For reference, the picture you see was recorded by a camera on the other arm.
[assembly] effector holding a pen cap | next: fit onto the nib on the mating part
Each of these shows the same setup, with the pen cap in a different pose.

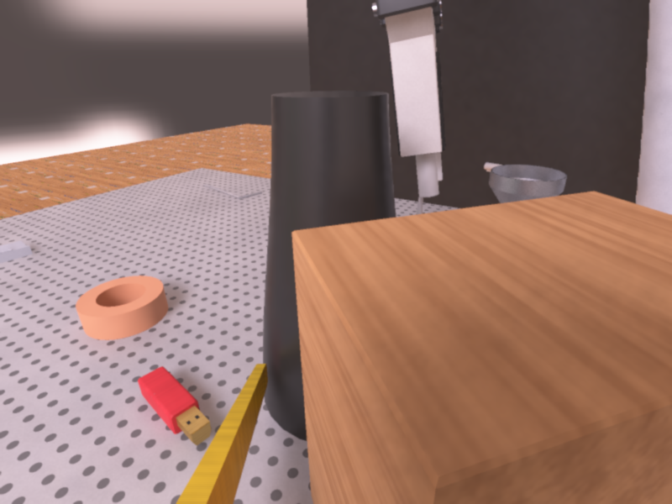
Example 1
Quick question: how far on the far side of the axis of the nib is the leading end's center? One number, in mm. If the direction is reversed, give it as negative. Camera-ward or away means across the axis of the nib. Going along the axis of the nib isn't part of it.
-8.2

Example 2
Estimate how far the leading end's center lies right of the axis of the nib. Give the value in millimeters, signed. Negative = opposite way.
4.0

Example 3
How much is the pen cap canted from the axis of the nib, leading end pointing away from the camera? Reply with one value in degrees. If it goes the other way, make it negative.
-6

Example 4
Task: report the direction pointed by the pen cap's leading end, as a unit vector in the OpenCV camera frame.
[0.15, 0.94, 0.30]

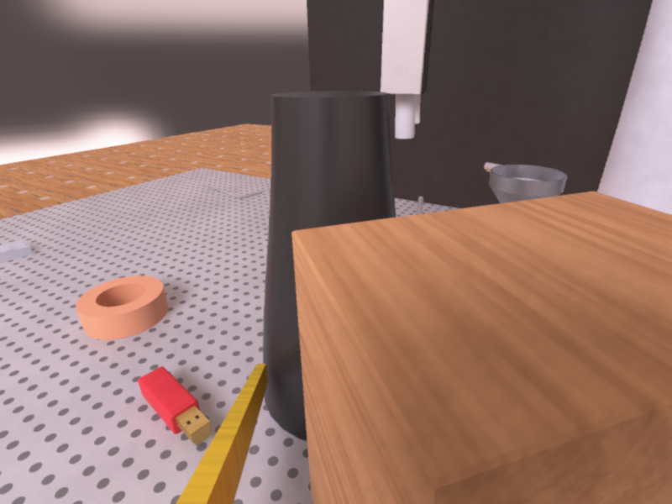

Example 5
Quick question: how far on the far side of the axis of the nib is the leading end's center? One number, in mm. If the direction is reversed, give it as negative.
6.2

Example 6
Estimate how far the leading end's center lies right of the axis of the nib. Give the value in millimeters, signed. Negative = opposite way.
-10.3

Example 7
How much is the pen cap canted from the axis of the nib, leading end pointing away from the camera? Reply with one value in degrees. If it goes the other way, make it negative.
0

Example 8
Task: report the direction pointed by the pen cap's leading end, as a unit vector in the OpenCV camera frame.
[0.04, 0.91, 0.42]

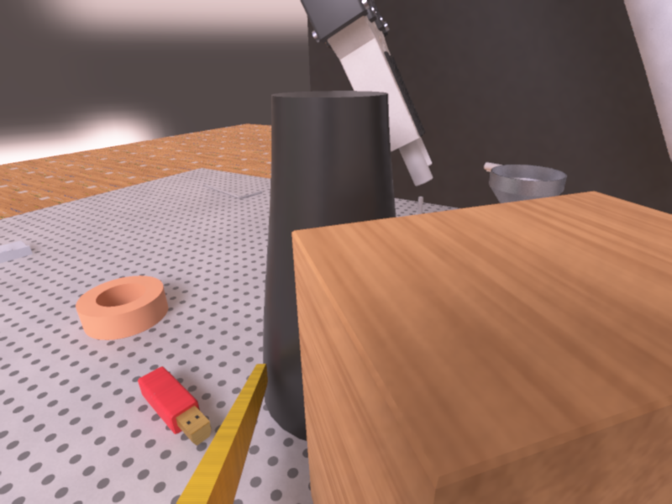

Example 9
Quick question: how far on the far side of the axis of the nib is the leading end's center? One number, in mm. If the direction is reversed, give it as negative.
-0.6

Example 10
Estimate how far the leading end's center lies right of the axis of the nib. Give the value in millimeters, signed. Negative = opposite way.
1.1

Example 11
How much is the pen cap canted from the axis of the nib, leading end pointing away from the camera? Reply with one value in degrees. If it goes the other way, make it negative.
-6

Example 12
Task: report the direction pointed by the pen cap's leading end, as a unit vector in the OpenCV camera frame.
[0.44, 0.87, 0.20]

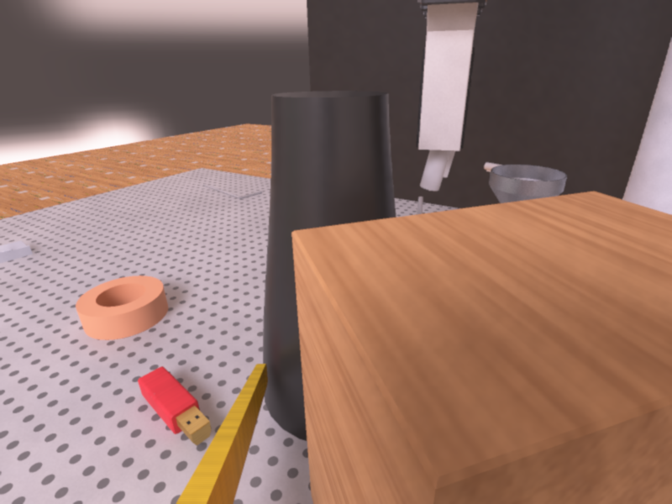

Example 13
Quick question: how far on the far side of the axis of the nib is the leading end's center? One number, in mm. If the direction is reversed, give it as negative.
-4.5

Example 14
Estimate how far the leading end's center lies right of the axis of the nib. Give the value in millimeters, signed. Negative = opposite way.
3.9

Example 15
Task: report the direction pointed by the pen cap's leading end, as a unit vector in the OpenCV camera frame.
[-0.19, 0.88, 0.43]

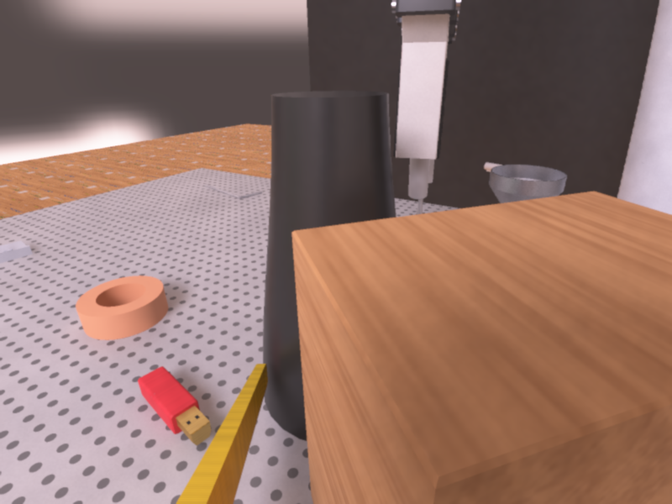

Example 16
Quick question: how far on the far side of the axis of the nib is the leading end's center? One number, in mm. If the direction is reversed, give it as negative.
0.0

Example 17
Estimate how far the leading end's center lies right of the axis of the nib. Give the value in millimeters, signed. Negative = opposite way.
-1.6

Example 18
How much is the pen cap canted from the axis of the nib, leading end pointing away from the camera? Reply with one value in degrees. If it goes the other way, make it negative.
13

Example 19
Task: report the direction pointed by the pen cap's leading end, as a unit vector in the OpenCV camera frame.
[0.07, 0.79, 0.61]

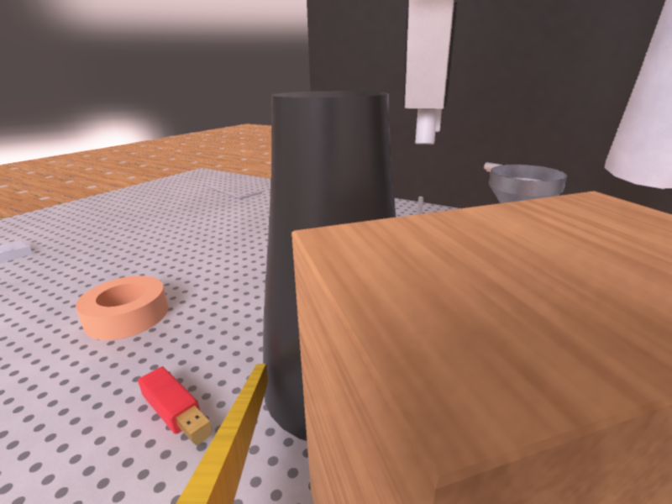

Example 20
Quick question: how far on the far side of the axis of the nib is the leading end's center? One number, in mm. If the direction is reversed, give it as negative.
10.8

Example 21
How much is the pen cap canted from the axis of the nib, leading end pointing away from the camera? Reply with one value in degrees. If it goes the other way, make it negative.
-13

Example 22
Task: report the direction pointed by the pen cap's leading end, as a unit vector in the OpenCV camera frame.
[-0.04, 0.98, 0.22]

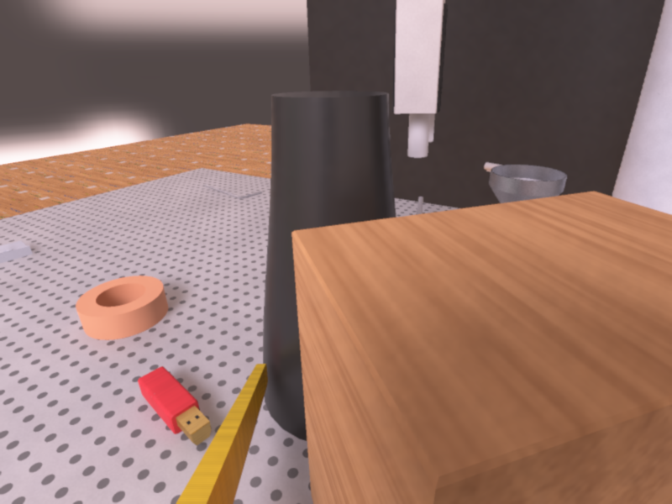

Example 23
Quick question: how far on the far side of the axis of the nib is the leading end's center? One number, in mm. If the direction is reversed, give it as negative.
-2.4

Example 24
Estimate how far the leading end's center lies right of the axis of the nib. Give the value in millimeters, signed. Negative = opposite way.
-3.1

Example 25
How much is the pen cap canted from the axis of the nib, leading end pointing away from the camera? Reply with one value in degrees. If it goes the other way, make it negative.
1

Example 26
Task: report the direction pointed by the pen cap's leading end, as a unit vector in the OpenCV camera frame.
[0.04, 0.90, 0.44]

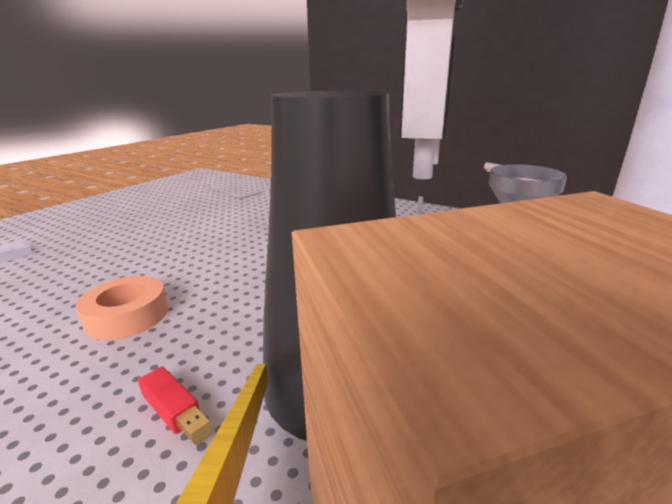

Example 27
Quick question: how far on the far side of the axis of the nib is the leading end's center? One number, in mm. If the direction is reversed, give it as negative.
0.0

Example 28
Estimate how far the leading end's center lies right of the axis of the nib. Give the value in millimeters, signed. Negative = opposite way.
0.0

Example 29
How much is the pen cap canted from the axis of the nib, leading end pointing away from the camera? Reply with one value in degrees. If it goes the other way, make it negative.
0

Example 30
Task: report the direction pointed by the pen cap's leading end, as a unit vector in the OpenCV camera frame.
[0.01, 0.90, 0.43]
